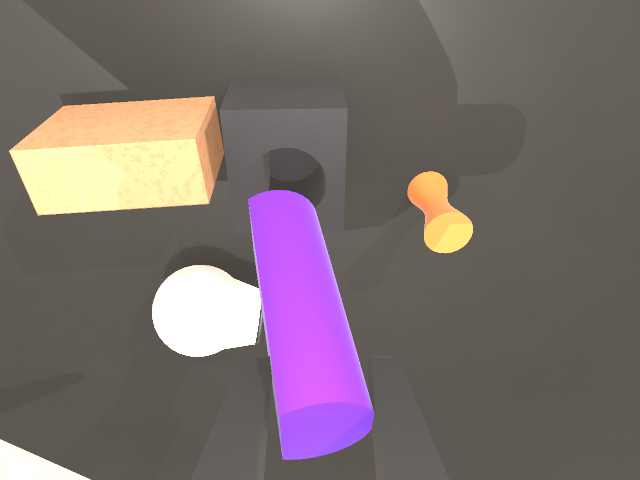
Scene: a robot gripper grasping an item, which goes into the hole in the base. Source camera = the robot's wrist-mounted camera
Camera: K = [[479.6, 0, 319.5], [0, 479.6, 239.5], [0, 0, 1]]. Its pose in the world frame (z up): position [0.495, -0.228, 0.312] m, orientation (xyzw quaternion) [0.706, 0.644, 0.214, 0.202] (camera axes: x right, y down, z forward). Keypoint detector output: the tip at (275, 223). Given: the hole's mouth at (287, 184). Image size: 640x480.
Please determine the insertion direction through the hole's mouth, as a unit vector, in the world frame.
[0.00, 0.00, -1.00]

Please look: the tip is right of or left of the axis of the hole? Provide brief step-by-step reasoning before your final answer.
Tip at (275, 223), hole at (287, 184)
Gap along the axis ≈ 20.5 mm
Pushed straight in, it lands at (277, 193)
Its miss has a component of 9.6 px left
Scale that way ≈ 2.78 px/mm
Offset = 9.6 / 2.78 = 3.5 mm
So: Left

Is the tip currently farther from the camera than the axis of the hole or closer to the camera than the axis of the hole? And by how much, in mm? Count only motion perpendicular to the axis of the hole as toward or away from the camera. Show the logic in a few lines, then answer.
Tip at (275, 223), hole at (287, 184)
Gap along the axis ≈ 20.5 mm
Pushed straight in, it lands at (277, 193)
Its miss has a component of 9.6 px farther from the camera
Scale that way ≈ 2.46 px/mm
Offset = 9.6 / 2.46 = 3.9 mm
So: 3.9 mm farther

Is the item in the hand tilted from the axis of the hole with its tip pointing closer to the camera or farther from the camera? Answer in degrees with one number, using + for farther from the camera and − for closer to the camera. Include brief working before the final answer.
If it were straight, the item would be seen about 32° from end-on
It's seen about 43° from end-on
Its tail end leans 43 - 32 = 11° farther from the camera, so its tip points closer to the camera
So: -11

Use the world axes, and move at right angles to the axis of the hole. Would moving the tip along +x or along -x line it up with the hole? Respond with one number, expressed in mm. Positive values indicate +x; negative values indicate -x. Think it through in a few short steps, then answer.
Move right ≈ 3.5 mm, along [0.17, 0.99, 0.00]
Move farther from the camera ≈ -3.9 mm, along [0.99, -0.17, 0.00]
x: 3.5 × 0.17 + -3.9 × 0.99 = -3.3 mm
So: -3.3

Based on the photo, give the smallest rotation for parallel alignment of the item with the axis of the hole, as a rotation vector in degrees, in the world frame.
[8, -11, 0]

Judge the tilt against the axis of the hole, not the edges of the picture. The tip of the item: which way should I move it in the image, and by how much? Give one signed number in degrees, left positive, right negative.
-10°

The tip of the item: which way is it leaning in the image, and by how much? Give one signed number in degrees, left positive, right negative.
10°

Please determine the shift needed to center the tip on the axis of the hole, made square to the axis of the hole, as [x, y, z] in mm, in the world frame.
[-3.3, 4.0, 0.0]
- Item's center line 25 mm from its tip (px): (286, 281)
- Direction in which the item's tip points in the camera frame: [-0.19, -0.69, 0.69]
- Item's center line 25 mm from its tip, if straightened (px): (272, 270)
